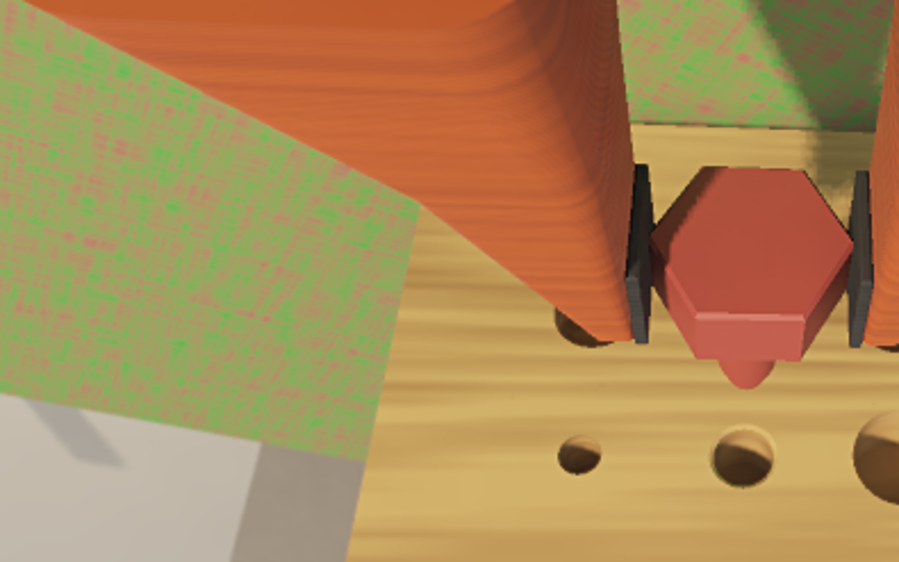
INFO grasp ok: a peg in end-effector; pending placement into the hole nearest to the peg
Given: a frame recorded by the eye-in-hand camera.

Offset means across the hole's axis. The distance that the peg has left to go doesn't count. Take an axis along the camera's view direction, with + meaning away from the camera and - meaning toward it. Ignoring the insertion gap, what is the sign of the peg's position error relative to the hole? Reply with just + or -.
+
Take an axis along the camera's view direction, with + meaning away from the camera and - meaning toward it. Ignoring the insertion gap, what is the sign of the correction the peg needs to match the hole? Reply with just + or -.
-
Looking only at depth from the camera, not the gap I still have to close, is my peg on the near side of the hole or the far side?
It's on the far side.
